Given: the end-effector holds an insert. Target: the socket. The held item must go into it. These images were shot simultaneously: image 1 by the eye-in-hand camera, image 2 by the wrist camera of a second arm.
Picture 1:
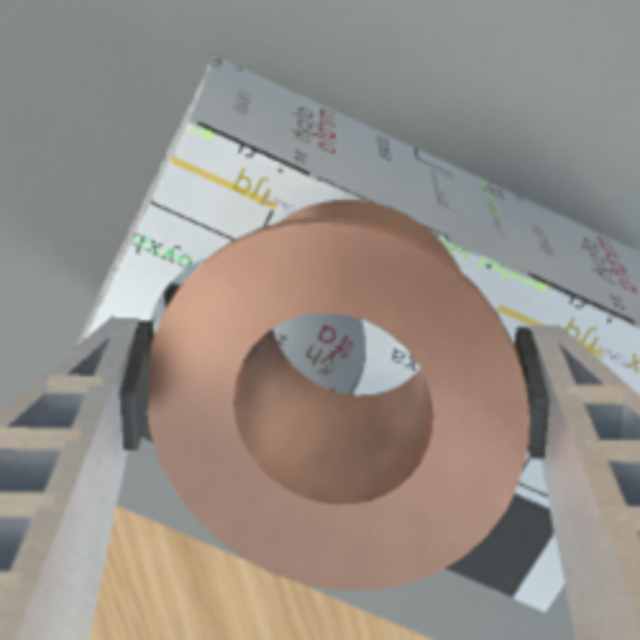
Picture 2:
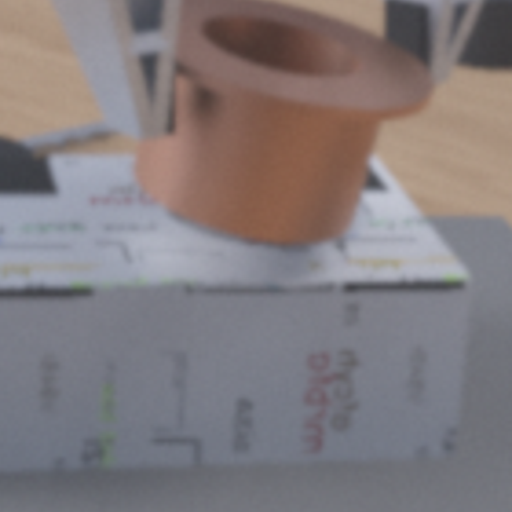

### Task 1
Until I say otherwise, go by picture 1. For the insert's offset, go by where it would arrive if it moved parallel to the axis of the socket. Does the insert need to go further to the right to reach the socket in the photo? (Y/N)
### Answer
N
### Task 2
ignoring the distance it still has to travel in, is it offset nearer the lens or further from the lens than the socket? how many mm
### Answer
nearer the lens, 14 mm
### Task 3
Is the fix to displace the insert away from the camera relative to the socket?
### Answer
Yes
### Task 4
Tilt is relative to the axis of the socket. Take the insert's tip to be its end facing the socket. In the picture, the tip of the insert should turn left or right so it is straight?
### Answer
left
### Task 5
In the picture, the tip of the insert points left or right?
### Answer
right
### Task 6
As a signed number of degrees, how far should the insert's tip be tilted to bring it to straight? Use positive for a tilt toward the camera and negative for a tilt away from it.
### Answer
+6°
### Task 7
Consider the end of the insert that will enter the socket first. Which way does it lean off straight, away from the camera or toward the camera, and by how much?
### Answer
Away from the camera, 6°
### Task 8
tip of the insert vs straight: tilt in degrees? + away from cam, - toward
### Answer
+6°
